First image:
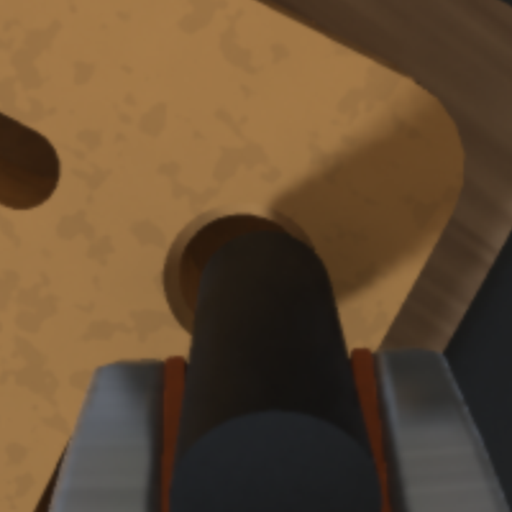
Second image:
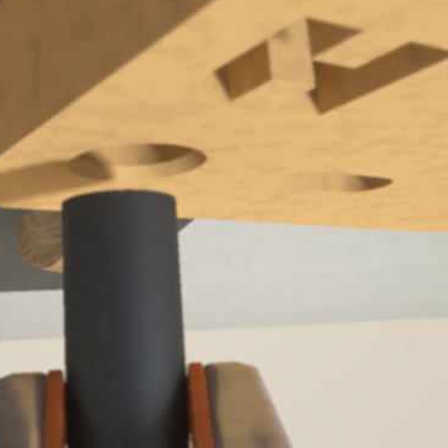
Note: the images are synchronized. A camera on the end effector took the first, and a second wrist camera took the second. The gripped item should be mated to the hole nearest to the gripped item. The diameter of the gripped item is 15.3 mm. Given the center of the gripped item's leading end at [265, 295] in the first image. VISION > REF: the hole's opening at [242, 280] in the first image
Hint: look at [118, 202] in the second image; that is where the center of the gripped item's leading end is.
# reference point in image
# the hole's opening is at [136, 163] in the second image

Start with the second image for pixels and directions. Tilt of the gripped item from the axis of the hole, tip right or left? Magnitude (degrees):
right, 0.6 degrees

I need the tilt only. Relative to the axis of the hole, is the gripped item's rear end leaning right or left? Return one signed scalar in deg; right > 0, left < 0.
-0.6

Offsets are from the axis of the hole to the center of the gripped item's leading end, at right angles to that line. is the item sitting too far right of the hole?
no

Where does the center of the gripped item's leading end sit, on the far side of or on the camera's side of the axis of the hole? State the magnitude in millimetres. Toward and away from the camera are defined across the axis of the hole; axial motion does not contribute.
camera's side, 0.3 mm

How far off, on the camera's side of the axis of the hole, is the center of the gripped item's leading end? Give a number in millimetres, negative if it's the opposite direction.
+0.3

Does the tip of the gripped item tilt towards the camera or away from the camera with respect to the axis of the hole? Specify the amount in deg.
0.0 degrees
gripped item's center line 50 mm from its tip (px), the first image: [275, 506]
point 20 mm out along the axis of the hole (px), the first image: [239, 338]
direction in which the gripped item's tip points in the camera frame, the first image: [-0.05, -0.11, 0.99]
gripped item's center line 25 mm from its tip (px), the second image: [126, 398]
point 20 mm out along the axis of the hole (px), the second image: [145, 313]
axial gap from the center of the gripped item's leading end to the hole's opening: 5.3 mm
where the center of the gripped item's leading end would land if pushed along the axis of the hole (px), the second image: [116, 164]
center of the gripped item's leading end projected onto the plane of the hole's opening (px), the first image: [265, 281]

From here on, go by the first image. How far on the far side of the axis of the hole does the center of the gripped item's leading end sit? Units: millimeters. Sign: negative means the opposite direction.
+0.1
